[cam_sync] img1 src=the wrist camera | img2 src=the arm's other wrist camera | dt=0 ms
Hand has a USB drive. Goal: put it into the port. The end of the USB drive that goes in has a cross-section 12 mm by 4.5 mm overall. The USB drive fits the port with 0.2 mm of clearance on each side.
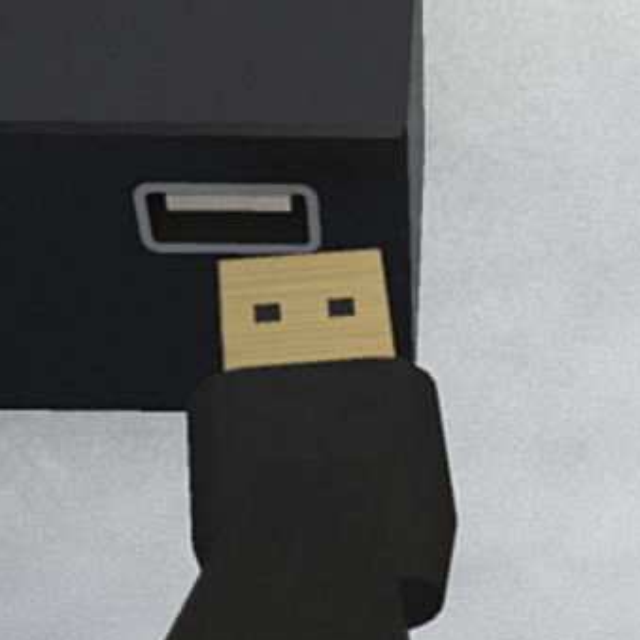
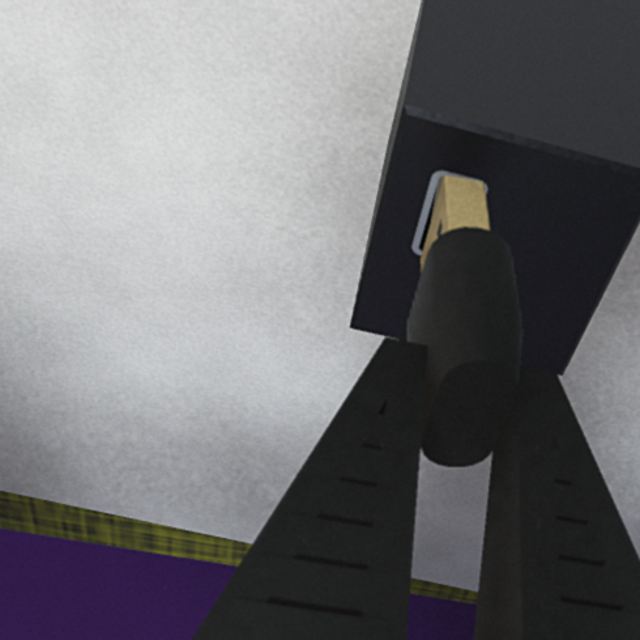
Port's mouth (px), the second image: [448, 218]
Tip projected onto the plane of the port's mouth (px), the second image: [457, 180]
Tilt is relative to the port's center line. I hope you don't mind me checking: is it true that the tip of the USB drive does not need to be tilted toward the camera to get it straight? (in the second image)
No
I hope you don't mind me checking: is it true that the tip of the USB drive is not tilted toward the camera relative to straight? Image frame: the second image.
Yes
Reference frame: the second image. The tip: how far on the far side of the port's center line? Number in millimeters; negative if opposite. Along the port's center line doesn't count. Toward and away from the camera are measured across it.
-6
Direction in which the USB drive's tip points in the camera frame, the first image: [-0.13, -0.83, 0.55]
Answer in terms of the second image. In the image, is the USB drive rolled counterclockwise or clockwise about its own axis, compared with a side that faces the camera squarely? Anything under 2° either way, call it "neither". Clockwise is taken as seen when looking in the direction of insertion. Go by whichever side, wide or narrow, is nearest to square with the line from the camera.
Clockwise
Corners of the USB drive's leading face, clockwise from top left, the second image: [444, 173], [485, 181], [458, 265], [420, 259]
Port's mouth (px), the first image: [228, 218]
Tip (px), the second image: [451, 221]
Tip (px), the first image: [300, 273]
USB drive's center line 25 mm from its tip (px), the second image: [465, 380]
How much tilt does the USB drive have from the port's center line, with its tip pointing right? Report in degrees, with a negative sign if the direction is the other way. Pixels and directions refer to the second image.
-8
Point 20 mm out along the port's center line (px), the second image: [430, 345]
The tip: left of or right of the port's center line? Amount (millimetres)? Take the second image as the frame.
0 mm
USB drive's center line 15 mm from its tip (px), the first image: [315, 431]
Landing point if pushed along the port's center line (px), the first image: [307, 215]
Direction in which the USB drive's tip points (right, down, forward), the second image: [-0.12, -0.70, 0.70]
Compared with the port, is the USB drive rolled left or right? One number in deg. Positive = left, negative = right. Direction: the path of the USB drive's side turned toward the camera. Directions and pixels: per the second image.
-1
